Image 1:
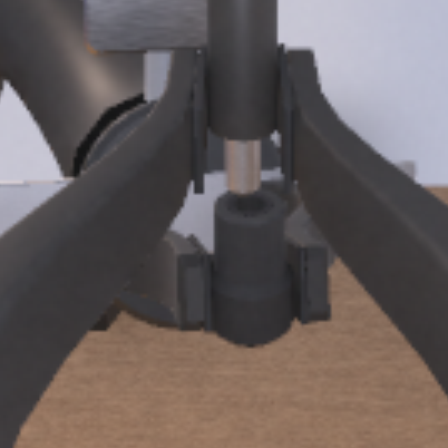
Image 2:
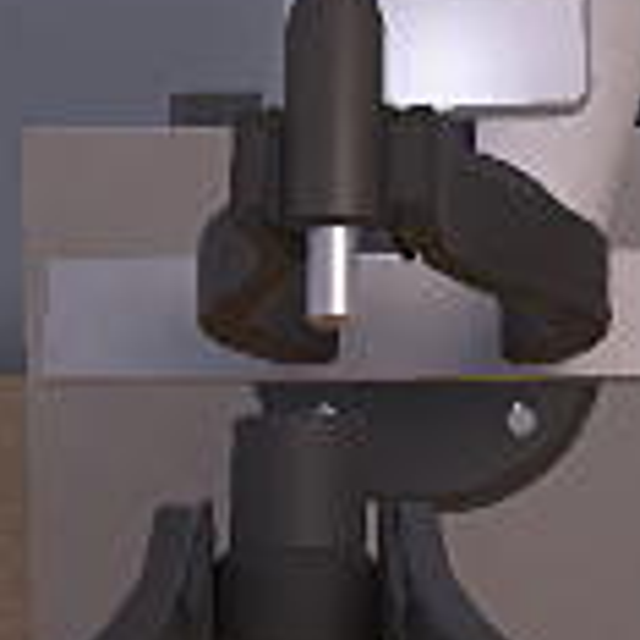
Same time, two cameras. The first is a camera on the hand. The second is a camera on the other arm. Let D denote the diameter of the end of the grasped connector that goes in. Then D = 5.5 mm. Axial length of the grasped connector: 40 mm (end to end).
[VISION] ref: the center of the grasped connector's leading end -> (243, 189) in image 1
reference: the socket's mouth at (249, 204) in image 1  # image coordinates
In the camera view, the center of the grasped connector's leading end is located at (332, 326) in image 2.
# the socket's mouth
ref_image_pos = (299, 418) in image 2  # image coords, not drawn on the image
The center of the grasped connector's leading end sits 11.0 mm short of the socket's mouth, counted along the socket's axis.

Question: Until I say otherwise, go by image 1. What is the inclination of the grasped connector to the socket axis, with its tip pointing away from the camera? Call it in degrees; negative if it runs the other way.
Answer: 0

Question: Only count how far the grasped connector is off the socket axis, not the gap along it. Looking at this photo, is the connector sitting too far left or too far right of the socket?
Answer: It's sitting too far left.

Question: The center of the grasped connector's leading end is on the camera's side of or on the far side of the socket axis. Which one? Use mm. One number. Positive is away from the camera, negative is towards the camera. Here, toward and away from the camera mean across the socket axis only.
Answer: -15.1

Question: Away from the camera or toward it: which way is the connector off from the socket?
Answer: toward
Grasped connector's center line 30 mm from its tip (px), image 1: (242, 11)
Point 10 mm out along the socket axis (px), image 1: (249, 152)
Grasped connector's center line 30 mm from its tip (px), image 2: (335, 54)
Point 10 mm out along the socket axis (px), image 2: (300, 314)
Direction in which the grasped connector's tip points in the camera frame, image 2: [-0.01, 0.98, -0.20]
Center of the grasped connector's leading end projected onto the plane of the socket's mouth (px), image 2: (332, 431)
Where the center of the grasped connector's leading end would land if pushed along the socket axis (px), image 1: (243, 251)

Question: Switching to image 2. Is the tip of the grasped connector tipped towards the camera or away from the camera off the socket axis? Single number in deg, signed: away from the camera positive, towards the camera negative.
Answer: 0
